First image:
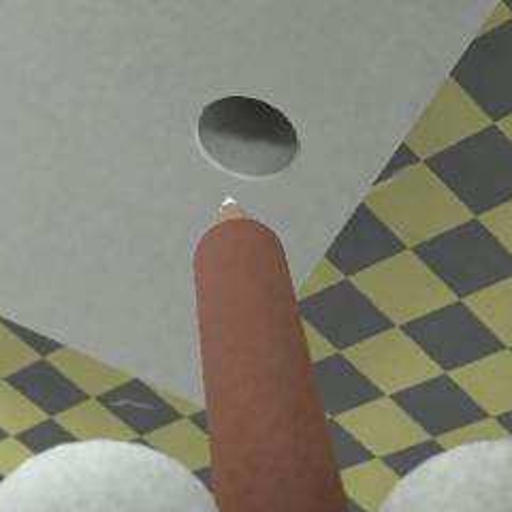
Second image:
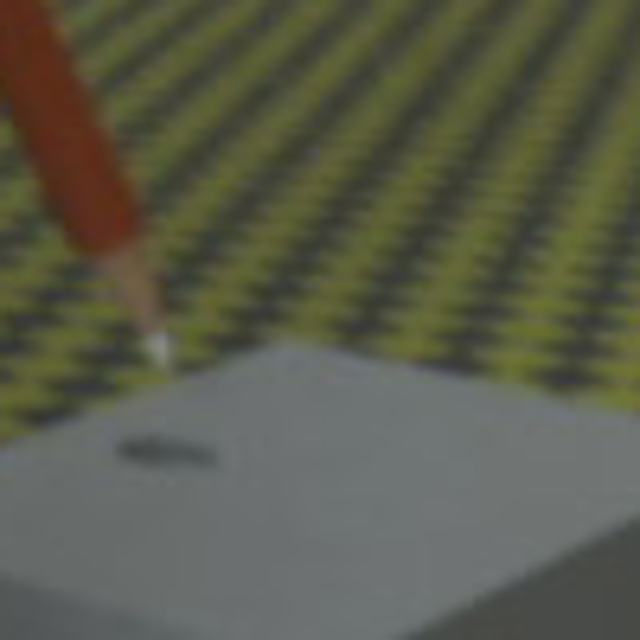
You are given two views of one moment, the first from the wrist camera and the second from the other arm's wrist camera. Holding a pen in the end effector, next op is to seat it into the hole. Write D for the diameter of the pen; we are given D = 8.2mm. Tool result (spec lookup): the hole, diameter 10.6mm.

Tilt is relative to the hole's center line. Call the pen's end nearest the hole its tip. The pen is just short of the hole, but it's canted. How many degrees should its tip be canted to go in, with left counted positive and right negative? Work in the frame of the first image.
-8°

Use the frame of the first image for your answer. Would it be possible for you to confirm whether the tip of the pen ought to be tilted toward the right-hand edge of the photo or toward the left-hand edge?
It ought to be tilted toward the right-hand edge.

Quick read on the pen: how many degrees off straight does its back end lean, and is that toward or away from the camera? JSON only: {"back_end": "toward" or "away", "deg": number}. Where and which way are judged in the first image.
{"back_end": "toward", "deg": 32}

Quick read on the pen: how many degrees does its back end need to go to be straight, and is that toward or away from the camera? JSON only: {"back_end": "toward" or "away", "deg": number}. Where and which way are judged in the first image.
{"back_end": "away", "deg": 32}
